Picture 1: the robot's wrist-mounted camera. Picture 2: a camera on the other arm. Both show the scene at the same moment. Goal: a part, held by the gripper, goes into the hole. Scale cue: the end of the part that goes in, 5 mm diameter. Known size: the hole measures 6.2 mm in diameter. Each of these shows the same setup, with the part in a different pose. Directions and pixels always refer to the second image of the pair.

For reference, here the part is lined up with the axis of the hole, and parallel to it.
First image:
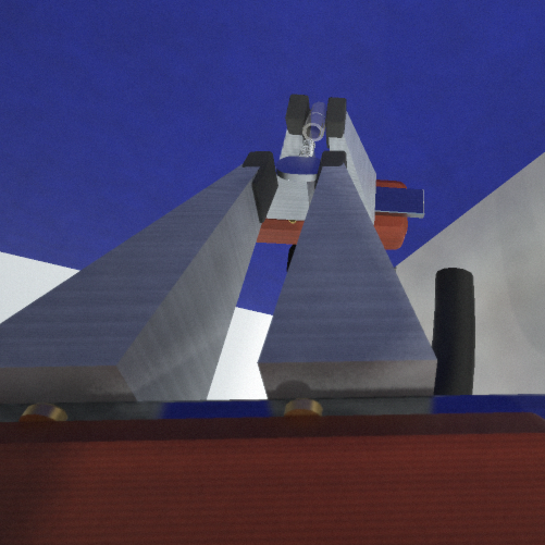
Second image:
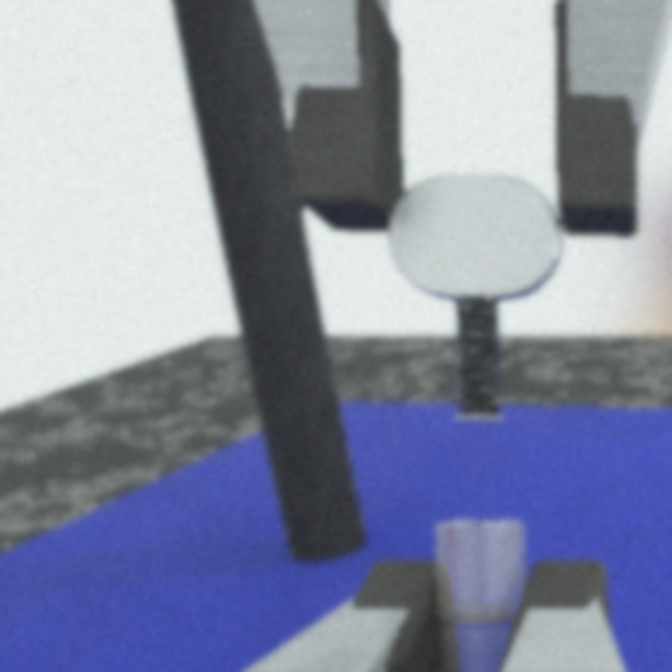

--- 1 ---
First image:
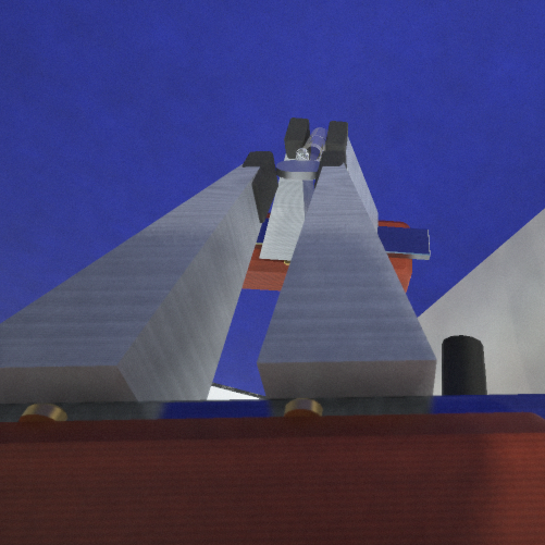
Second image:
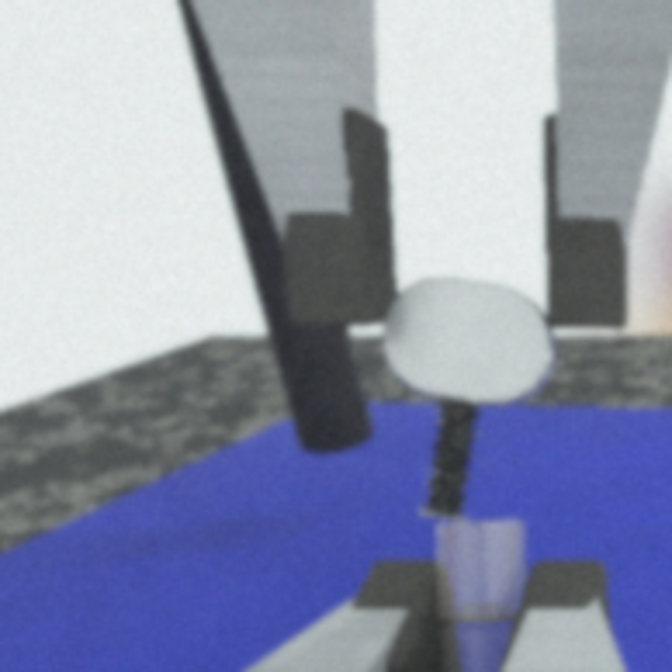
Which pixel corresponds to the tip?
(442, 517)
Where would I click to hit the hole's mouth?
(481, 522)

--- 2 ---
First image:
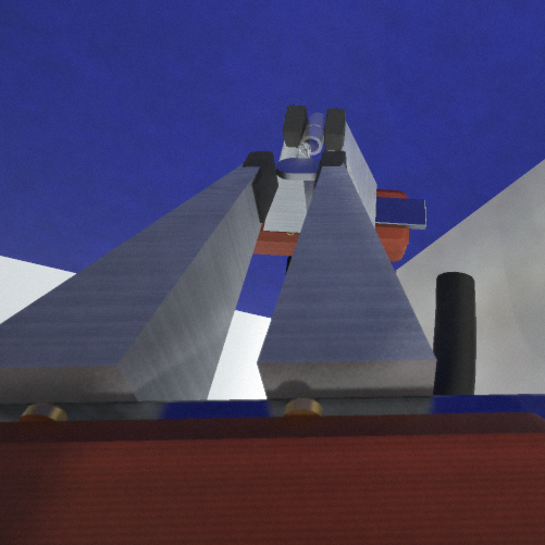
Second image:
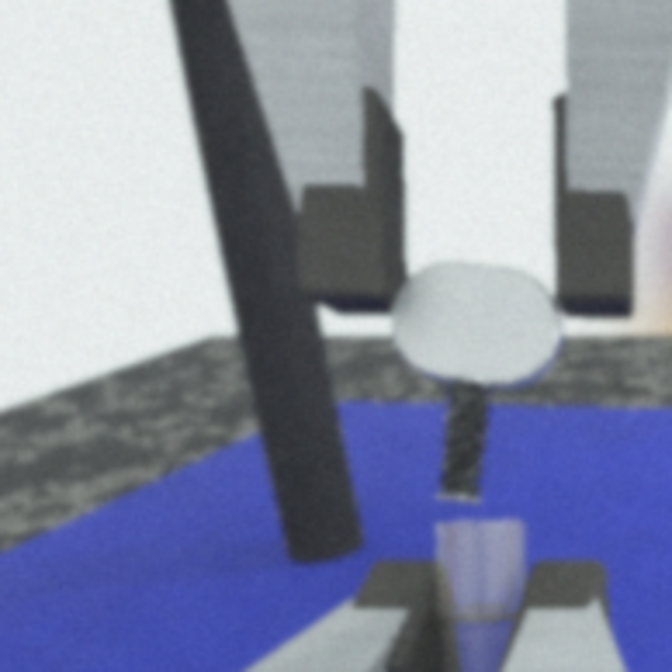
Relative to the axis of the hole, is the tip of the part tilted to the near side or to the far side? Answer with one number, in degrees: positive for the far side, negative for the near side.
-3.6
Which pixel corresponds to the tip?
(458, 500)
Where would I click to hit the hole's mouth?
(481, 522)

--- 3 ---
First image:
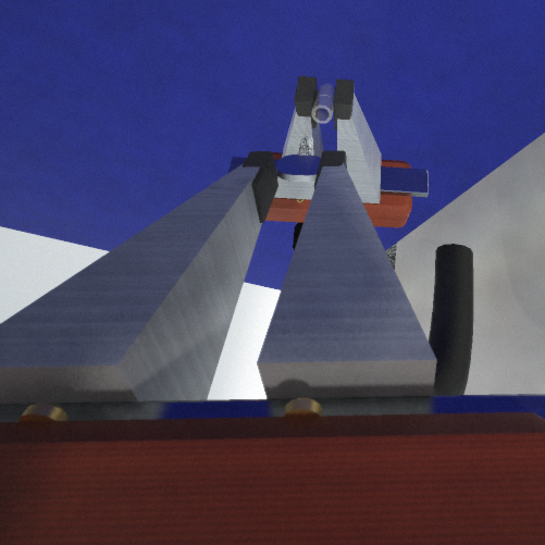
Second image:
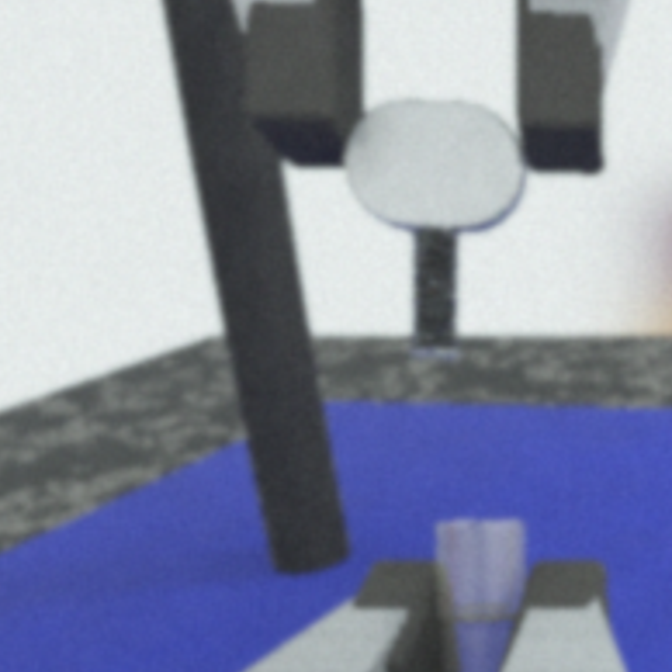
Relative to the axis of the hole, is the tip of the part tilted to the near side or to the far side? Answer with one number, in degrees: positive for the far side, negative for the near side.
1.6
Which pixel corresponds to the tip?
(434, 355)
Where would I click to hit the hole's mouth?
(481, 522)
